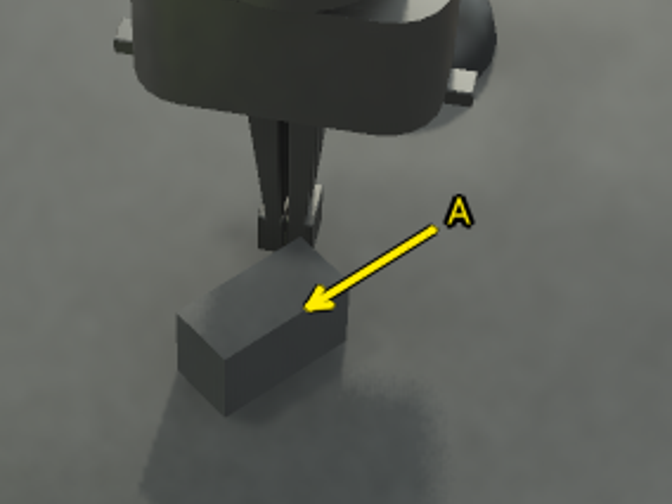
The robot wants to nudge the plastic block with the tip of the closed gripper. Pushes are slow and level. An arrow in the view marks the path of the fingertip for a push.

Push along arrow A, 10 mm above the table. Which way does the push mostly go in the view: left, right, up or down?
left

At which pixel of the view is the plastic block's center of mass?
(262, 326)

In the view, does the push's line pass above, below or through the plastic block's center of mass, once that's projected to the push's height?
Through it

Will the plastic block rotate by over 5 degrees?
No.
